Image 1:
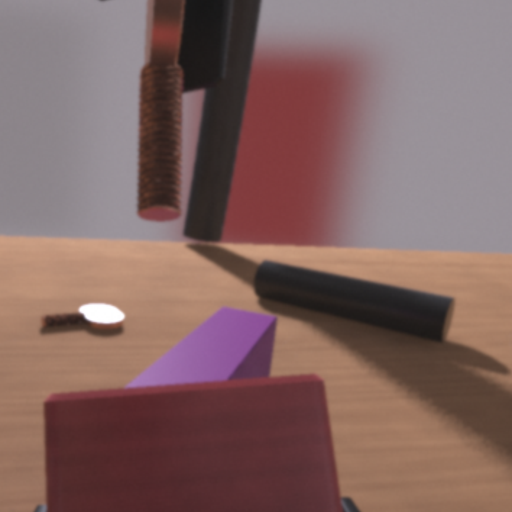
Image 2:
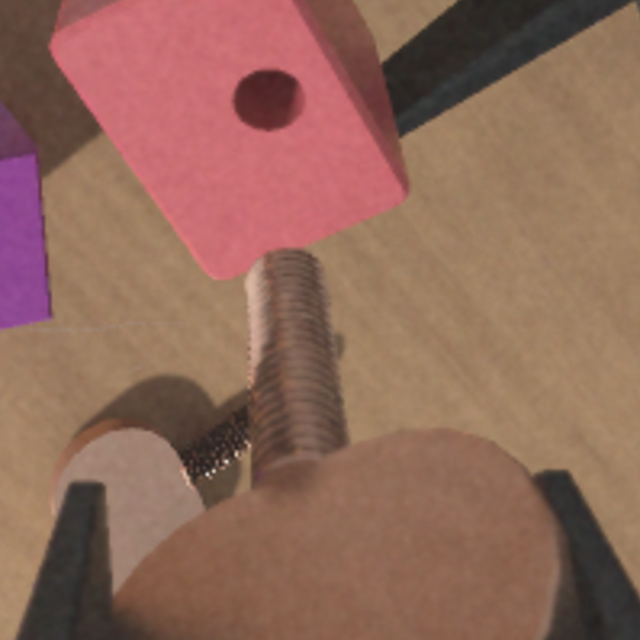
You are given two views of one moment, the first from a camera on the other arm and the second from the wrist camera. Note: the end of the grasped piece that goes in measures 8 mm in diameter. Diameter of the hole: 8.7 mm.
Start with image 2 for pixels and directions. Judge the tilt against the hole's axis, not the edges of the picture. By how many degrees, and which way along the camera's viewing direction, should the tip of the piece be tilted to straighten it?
6° toward the camera

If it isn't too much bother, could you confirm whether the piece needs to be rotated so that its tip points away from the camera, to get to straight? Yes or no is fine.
No

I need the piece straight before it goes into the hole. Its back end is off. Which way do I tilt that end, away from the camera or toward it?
Away from the camera.

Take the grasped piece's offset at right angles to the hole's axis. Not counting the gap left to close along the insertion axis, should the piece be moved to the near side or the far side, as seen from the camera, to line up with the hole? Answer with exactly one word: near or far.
near
